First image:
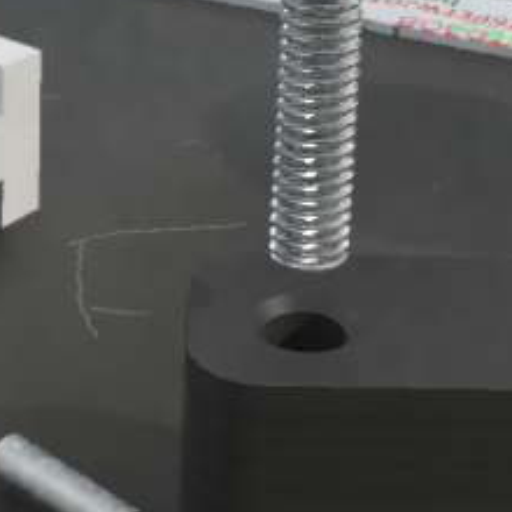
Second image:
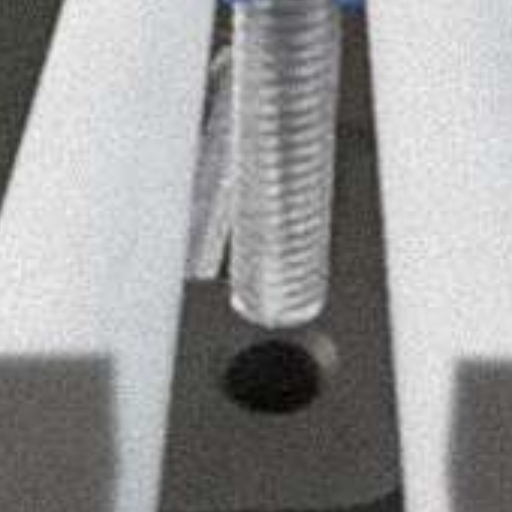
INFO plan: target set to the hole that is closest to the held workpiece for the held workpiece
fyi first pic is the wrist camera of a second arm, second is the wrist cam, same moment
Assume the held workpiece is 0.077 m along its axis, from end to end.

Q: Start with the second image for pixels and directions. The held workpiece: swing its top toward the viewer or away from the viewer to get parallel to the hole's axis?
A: Away

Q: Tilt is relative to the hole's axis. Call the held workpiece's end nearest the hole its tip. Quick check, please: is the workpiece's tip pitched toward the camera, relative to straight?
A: No

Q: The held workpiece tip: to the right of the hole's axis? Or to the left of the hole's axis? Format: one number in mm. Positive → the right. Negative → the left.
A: 0

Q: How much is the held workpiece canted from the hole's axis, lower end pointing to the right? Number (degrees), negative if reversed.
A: -1
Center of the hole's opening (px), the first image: (305, 322)
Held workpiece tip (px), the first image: (308, 255)
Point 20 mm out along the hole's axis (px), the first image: (314, 203)
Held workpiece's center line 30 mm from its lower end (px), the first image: (318, 66)
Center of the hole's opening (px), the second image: (274, 365)
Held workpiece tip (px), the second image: (278, 294)
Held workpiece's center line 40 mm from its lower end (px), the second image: (287, 27)
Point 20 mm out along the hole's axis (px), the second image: (276, 240)
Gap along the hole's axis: 11 mm
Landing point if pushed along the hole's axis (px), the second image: (276, 363)
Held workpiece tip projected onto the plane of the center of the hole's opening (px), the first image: (303, 322)

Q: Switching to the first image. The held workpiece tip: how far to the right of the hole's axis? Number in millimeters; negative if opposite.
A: 0
